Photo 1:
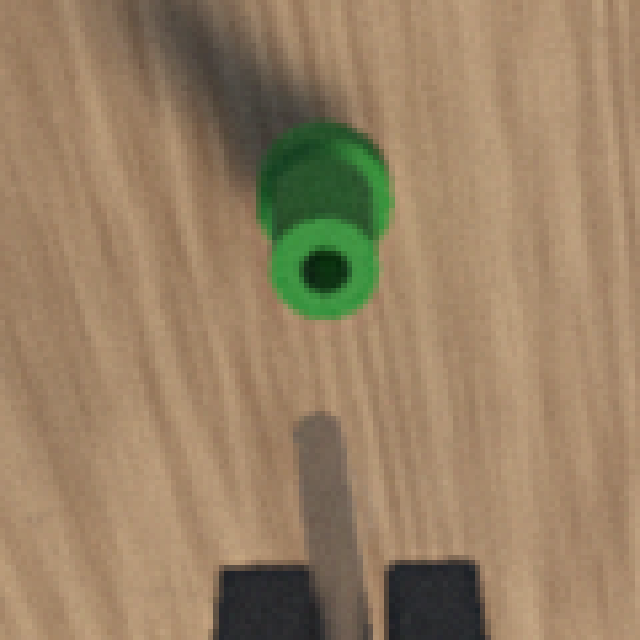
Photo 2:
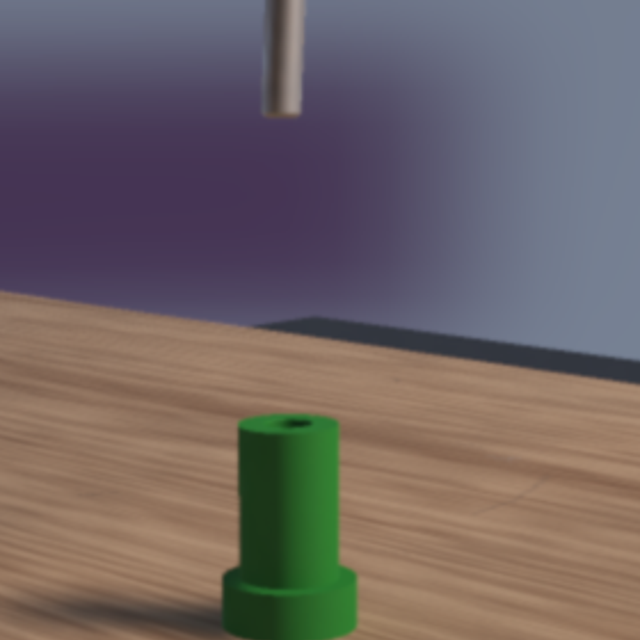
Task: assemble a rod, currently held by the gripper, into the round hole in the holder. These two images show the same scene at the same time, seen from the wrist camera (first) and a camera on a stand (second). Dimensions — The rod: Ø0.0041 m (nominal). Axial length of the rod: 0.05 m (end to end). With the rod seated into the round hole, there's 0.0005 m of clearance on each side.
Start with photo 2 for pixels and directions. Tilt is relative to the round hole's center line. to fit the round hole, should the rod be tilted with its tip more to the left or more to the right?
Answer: right

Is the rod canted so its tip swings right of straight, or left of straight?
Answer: Left

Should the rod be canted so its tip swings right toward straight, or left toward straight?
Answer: Right
